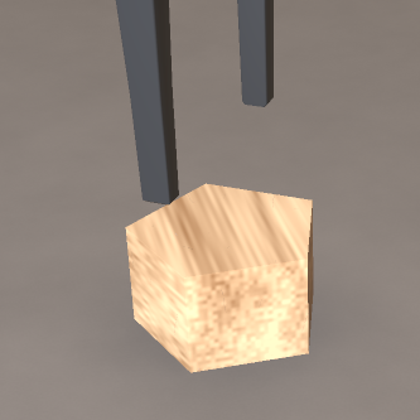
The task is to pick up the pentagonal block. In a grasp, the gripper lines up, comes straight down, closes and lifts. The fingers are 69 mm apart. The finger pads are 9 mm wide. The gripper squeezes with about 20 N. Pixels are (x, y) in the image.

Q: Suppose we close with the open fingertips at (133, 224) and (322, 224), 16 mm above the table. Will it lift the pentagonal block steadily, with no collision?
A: No
